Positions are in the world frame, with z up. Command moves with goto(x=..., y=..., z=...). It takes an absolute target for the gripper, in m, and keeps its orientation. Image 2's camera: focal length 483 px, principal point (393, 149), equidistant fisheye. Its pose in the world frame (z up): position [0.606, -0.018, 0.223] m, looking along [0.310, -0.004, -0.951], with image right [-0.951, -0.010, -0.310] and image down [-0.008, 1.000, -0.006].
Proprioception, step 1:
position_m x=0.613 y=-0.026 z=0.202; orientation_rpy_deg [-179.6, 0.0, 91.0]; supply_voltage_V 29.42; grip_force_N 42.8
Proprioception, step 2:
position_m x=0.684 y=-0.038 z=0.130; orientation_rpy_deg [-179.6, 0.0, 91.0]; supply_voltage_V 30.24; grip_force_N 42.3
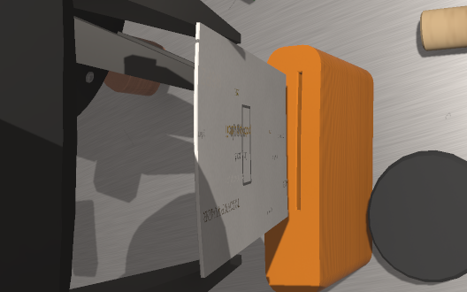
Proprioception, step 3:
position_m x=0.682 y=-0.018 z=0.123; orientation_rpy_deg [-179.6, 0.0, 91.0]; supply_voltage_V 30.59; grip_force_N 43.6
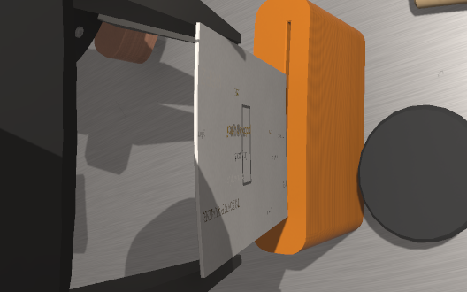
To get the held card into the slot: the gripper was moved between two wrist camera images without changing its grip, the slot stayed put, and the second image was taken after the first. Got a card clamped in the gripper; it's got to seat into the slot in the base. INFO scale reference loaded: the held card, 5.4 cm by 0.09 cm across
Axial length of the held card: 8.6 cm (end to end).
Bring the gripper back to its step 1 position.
goto(x=0.613, y=-0.026, z=0.202)
